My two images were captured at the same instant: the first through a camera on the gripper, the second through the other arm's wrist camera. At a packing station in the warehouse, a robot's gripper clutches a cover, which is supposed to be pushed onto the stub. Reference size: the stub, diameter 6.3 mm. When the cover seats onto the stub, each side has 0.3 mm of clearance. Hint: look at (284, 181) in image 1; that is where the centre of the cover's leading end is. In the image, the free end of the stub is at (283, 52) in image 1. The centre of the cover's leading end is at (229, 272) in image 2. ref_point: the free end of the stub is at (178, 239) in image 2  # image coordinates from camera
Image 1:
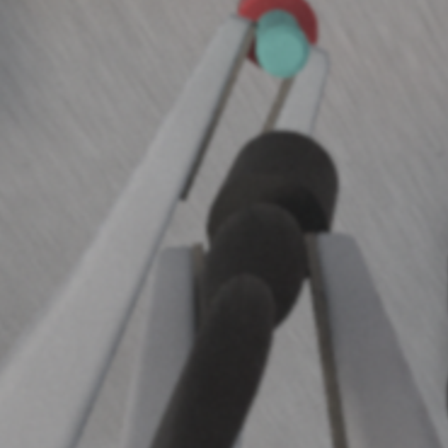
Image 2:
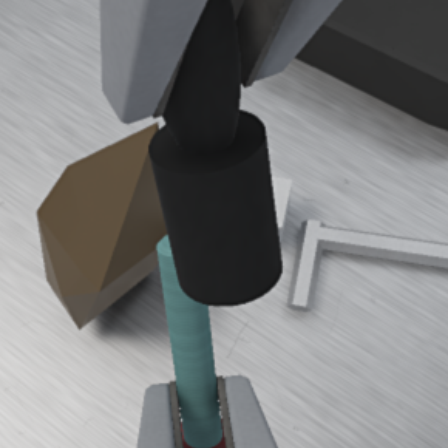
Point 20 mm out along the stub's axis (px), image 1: (288, 68)
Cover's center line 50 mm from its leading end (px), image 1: (229, 343)
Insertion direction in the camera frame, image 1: [0.13, -0.07, 0.99]
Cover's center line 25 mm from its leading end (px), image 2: (198, 96)
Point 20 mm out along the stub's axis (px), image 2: (161, 107)
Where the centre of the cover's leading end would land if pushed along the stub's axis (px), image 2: (231, 291)
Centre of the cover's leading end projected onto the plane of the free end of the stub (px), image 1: (283, 177)
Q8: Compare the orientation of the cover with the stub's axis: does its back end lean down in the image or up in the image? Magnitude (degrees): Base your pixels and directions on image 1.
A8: Down, 5°
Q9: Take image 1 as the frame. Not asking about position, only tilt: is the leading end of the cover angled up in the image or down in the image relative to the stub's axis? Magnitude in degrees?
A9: Up, 5°
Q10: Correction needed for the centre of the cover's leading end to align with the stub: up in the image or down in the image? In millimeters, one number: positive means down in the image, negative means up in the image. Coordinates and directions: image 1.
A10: -15.2
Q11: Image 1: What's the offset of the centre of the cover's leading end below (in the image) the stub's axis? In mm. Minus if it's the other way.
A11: 15.2
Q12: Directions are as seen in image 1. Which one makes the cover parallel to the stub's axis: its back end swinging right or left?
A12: Right
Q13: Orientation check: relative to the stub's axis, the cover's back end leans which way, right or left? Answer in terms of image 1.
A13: Left
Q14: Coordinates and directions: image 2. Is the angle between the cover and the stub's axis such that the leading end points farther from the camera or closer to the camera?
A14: Farther
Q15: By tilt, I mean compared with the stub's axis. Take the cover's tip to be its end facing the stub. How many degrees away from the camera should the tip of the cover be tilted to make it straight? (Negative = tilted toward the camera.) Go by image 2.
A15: -8°
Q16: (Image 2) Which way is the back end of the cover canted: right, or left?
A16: It's canted left.
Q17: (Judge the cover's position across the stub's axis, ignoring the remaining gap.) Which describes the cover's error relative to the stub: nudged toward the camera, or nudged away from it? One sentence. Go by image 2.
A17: It's nudged toward the camera.
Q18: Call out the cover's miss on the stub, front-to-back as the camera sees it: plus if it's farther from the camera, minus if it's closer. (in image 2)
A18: -13.9 mm
